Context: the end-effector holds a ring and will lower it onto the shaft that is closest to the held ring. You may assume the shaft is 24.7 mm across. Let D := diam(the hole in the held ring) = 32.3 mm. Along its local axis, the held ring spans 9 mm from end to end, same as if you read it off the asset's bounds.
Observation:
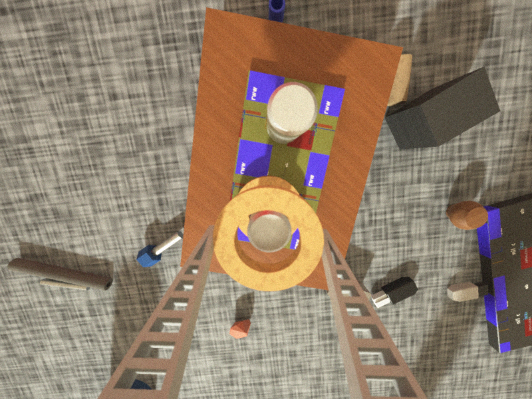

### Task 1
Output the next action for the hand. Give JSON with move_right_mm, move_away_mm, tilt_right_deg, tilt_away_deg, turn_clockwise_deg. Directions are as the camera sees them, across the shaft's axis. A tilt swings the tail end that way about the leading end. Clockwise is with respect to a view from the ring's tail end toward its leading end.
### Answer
{"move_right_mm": 0.7, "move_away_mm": 0.2, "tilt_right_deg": 3, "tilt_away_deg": -1, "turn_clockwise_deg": 0}
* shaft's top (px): (269, 232)
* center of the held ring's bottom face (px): (268, 235)
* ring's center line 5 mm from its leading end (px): (267, 239)
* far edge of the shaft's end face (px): (270, 250)
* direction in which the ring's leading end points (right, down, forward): [0.05, -0.22, 0.97]
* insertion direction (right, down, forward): [0.00, -0.20, 0.98]
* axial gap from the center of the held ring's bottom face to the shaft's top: 4.1 mm
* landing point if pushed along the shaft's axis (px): (268, 232)
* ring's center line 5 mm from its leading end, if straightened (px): (268, 239)
